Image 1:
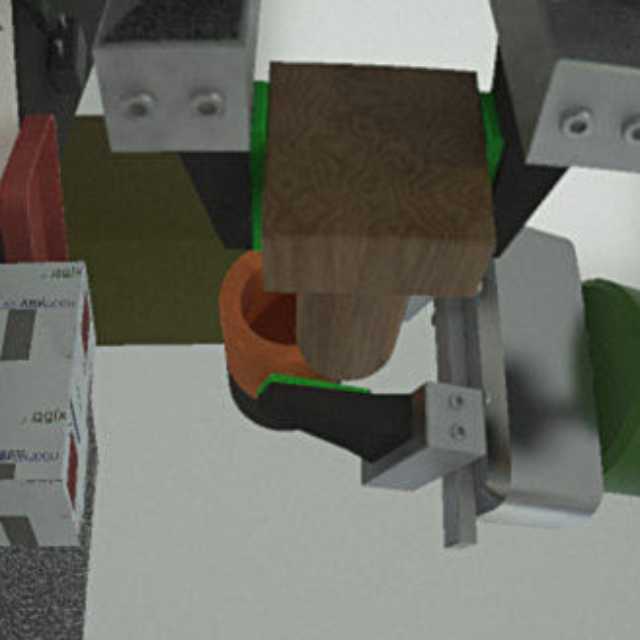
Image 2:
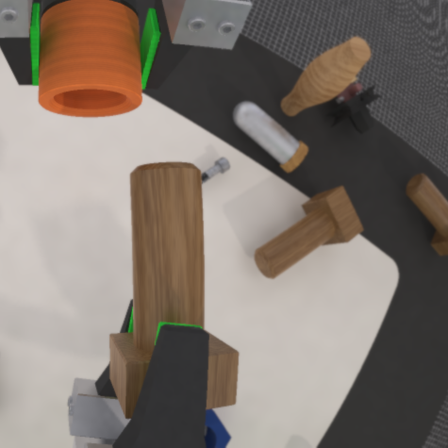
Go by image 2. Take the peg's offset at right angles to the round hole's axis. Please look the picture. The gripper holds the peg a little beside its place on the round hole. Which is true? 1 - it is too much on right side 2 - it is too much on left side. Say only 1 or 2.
1
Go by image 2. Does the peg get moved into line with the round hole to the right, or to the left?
left
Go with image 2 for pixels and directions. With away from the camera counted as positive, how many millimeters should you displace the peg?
8 mm
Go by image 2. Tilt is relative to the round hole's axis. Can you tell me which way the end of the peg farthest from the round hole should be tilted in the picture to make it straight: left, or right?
Left
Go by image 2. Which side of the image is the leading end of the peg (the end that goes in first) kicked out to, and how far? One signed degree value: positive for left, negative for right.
2°
